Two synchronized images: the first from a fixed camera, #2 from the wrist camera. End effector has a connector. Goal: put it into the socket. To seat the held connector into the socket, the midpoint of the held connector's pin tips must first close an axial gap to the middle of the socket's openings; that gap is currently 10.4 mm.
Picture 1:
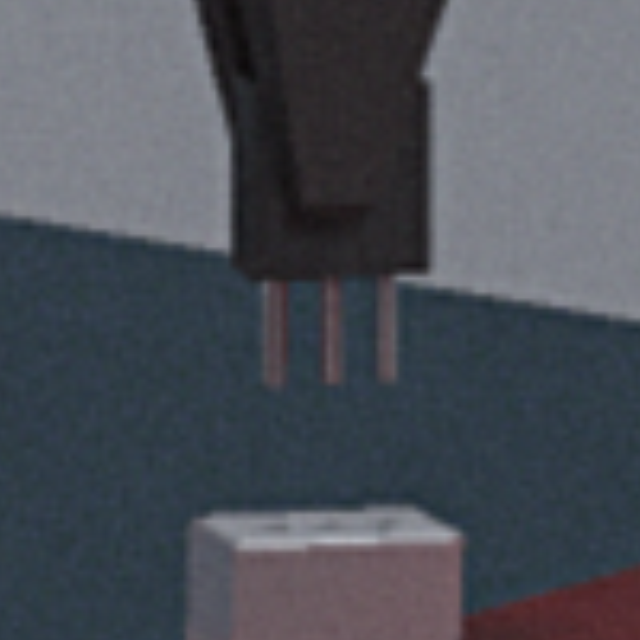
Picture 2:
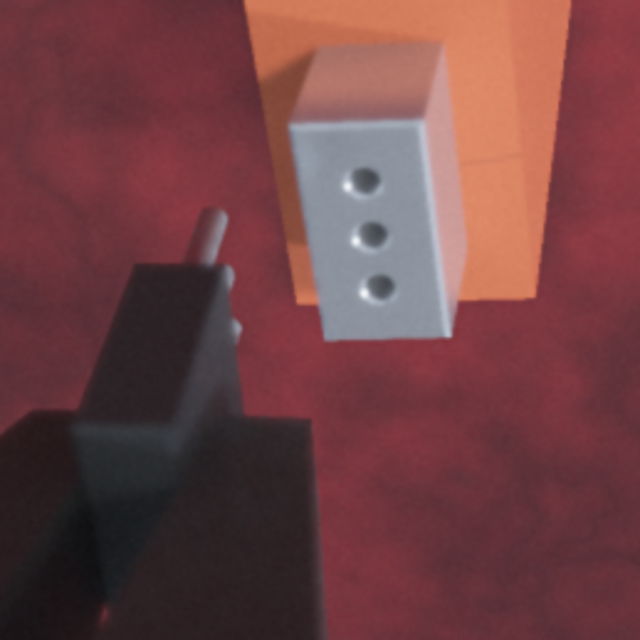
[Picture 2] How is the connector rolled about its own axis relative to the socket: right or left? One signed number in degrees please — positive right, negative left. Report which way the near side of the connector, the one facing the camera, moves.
4

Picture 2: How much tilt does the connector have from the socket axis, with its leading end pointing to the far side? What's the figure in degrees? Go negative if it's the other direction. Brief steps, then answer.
If it were straight, the connector would be seen about 37° from end-on
It's seen about 38° from end-on
Its back end leans 38 - 37 = 1° to the far side, so its leading end points to the near side
Final answer: -1

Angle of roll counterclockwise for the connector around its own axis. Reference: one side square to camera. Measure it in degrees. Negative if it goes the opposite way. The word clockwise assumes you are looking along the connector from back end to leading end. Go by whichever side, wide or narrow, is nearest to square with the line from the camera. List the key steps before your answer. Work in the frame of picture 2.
Across its leading end, its midline runs from (208, 273) to (232, 274)
Square to the camera, that would run from (208, 270) to (232, 277)
So it's rolled about 20° counterclockwise
Final answer: 20

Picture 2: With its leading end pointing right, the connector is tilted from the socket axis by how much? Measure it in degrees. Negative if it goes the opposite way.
-2
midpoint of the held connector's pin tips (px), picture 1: (330, 381)
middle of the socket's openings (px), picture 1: (326, 525)
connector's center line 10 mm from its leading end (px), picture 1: (331, 267)
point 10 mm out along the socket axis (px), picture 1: (330, 408)
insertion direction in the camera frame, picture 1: [-0.03, 1.00, 0.02]
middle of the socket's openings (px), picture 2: (371, 237)
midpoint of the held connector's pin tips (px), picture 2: (220, 273)
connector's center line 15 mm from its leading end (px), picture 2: (178, 406)
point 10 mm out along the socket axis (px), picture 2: (352, 309)
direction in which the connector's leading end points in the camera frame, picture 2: [0.02, -0.53, 0.85]
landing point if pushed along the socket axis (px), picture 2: (249, 200)
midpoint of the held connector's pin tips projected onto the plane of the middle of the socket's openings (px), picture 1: (326, 500)

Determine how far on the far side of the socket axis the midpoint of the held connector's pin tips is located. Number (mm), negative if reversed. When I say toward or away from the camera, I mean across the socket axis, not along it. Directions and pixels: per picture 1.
10.1
